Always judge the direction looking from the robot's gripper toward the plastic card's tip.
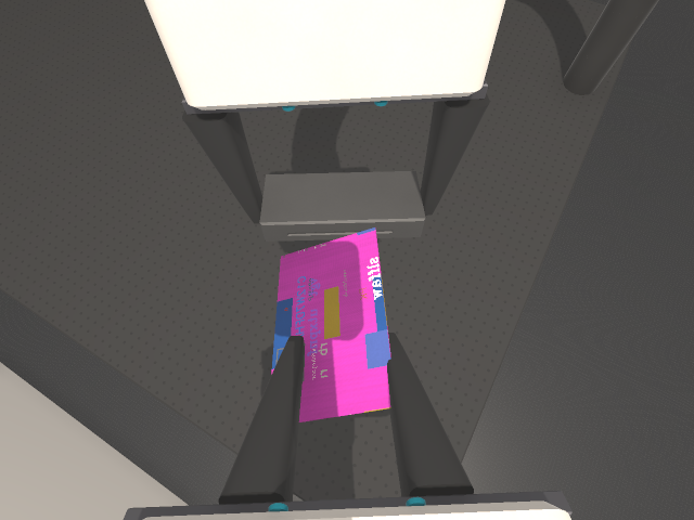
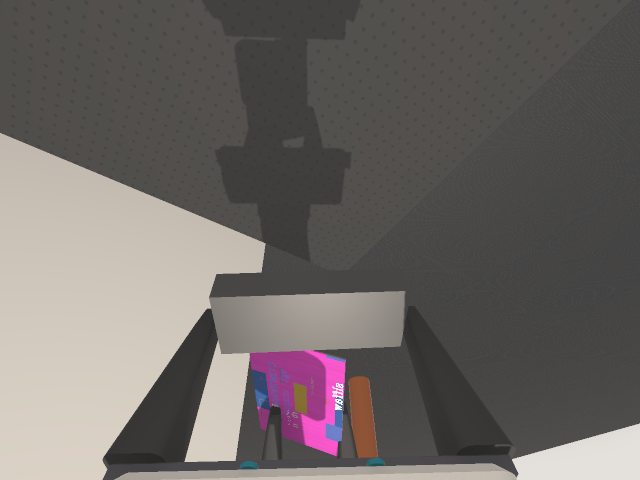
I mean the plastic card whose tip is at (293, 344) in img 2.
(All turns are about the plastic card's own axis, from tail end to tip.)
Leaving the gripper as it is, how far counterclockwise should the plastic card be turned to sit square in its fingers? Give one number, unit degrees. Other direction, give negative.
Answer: -23
